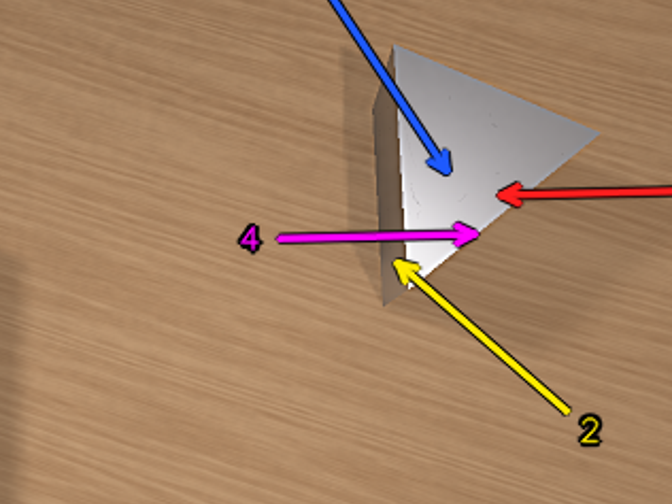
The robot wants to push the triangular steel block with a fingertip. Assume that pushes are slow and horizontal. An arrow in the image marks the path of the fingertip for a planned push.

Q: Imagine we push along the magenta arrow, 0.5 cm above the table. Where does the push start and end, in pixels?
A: From (280, 238) to (474, 234)

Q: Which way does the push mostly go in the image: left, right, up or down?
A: right

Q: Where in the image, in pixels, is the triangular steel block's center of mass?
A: (447, 177)

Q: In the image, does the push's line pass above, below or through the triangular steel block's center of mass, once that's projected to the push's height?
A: Below it

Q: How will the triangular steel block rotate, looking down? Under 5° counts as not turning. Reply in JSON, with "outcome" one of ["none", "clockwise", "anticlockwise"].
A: {"outcome": "anticlockwise"}
